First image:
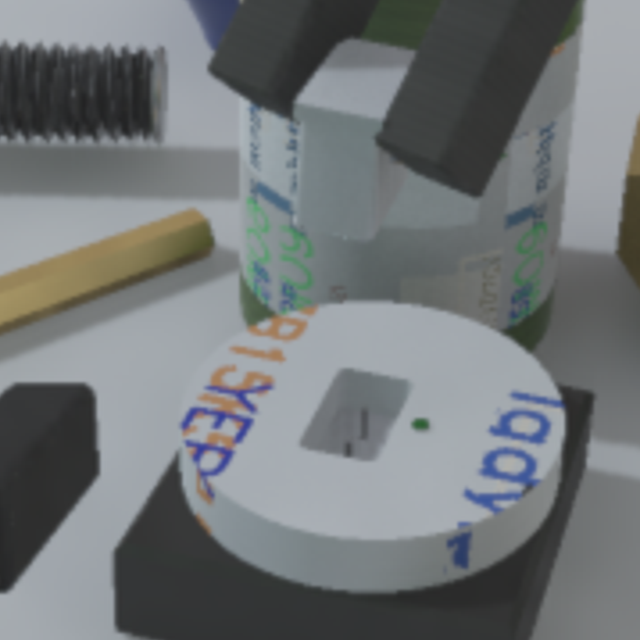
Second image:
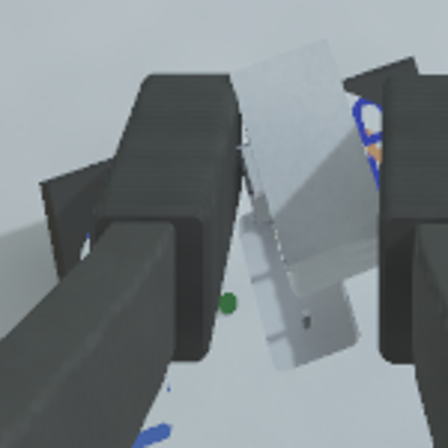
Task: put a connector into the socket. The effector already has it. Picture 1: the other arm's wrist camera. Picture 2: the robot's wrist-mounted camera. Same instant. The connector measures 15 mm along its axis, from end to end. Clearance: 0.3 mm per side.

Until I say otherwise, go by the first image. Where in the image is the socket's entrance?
(357, 413)

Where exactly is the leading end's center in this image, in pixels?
(352, 201)

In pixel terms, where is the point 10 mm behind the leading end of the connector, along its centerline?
(358, 118)

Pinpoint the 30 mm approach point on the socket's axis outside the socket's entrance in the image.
(367, 186)

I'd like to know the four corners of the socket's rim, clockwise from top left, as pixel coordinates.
(340, 366), (415, 381), (376, 463), (296, 447)

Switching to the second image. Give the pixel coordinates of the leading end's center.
(314, 198)

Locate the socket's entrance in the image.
(297, 279)

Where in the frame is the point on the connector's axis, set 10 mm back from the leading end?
(309, 165)

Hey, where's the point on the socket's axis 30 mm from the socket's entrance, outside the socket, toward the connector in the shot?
(289, 182)

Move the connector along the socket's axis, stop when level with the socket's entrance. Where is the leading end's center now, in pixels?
(318, 284)

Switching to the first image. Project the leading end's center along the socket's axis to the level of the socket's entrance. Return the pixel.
(344, 403)

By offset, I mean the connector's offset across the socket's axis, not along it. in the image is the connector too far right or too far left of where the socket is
too far left

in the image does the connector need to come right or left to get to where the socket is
right

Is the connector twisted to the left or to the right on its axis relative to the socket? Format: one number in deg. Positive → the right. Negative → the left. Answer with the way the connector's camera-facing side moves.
1

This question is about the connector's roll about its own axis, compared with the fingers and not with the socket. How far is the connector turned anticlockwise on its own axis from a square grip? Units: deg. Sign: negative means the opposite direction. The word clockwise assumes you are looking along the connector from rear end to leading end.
20

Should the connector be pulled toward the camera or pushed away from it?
pulled

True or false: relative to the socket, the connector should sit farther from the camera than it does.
False

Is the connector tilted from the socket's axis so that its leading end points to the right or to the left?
left

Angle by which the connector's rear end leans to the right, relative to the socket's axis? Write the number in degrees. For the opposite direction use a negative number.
2
